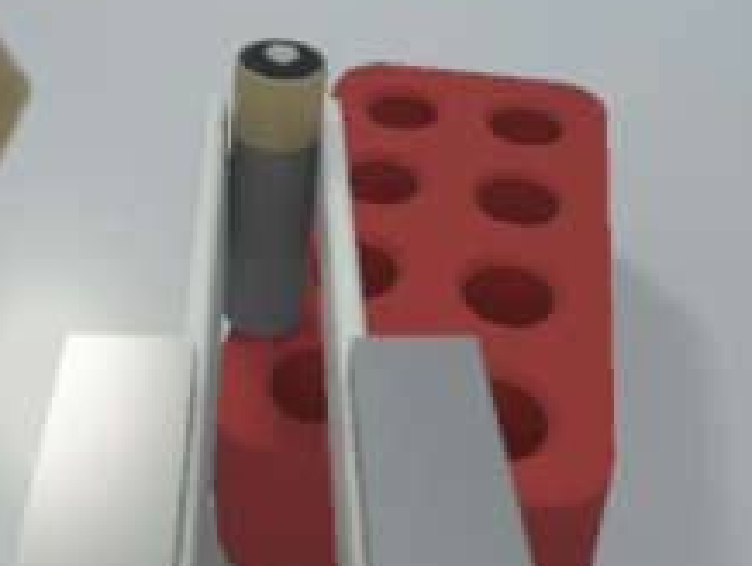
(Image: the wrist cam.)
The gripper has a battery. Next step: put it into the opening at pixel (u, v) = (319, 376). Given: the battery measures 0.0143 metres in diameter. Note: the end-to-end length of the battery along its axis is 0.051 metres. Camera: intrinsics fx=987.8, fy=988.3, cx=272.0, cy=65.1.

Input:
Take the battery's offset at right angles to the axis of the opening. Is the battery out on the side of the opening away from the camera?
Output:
Yes
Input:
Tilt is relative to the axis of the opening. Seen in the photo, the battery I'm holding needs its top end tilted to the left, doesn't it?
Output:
Yes
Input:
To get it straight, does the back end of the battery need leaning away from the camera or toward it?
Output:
Toward the camera
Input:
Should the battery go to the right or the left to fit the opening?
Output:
It should go to the right.
